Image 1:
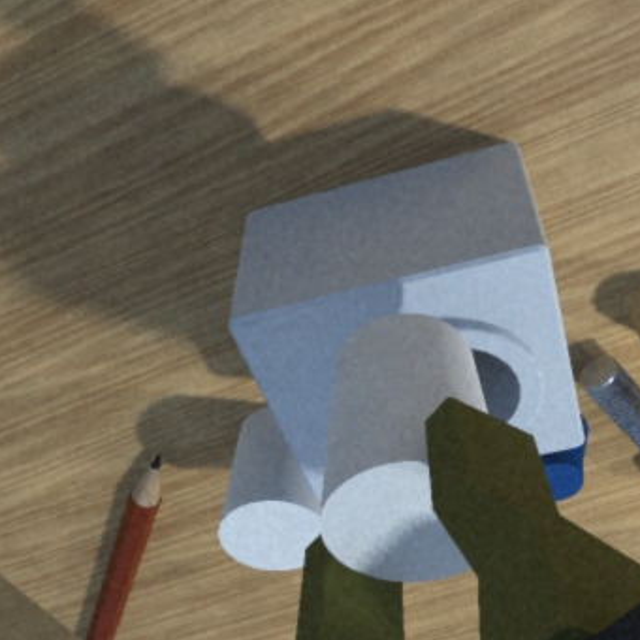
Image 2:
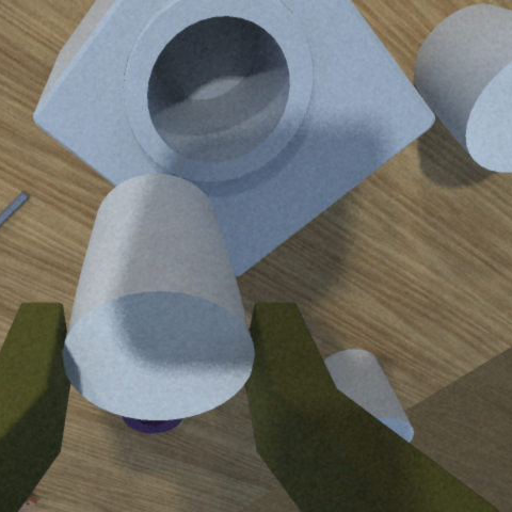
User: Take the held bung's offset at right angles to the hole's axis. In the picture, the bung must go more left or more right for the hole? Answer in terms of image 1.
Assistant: More right
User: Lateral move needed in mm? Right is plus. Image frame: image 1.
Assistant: 10 mm
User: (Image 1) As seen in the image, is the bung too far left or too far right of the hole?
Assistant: Too far left
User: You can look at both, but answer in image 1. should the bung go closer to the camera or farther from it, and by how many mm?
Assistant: farther from the camera, 24 mm
